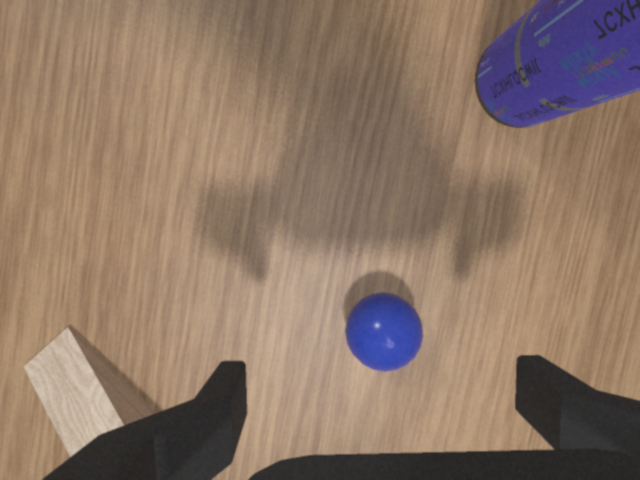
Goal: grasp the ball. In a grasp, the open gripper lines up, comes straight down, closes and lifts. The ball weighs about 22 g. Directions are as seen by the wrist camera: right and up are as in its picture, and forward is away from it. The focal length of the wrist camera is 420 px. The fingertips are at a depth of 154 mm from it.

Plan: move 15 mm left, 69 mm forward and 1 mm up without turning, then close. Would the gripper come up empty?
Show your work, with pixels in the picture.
Open fingertips: (242, 341) and (428, 338)
Their height above the table: 24 mm
Way in: clear.
The fingers overlap it by 18 mm from their tips.
Width at the pads: 40 mm
Once gripped, the pads press on it about 10° from head-on.
Weight: about 22 g
Center of mass: (383, 331), 3 mm horizontally from the middle of where it's gripped
The pads can hold that.
Answer: No

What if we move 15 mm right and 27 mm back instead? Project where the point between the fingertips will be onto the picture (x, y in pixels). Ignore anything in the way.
(444, 417)

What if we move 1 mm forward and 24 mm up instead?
(381, 319)

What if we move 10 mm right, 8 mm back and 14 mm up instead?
(412, 354)

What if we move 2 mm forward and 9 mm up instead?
(381, 361)

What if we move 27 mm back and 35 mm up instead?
(395, 302)

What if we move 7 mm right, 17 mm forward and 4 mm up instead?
(391, 362)

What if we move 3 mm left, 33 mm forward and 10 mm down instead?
(363, 383)

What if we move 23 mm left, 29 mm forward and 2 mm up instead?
(318, 357)
